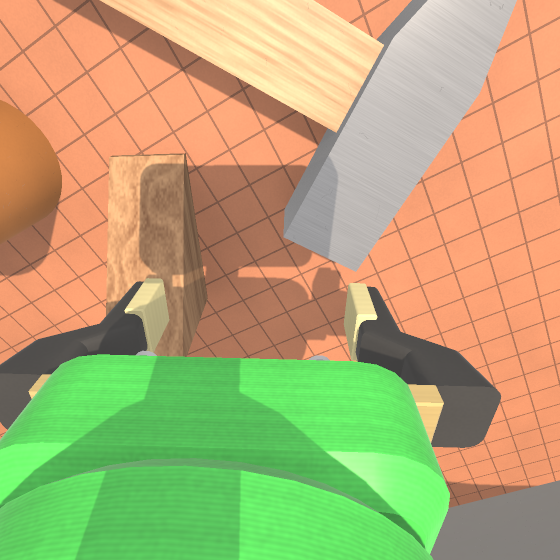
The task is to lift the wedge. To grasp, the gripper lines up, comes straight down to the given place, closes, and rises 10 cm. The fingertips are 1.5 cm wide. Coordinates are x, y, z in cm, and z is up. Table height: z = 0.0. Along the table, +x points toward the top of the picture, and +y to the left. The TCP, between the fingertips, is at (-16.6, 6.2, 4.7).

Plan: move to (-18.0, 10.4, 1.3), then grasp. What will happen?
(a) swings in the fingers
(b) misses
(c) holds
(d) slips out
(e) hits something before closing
c

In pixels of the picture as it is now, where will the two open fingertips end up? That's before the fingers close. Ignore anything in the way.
(99, 284) and (237, 288)

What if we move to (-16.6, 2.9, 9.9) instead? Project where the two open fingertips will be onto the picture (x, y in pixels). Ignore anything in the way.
(242, 426) and (521, 434)

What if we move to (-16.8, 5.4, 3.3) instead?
(196, 285) and (359, 289)
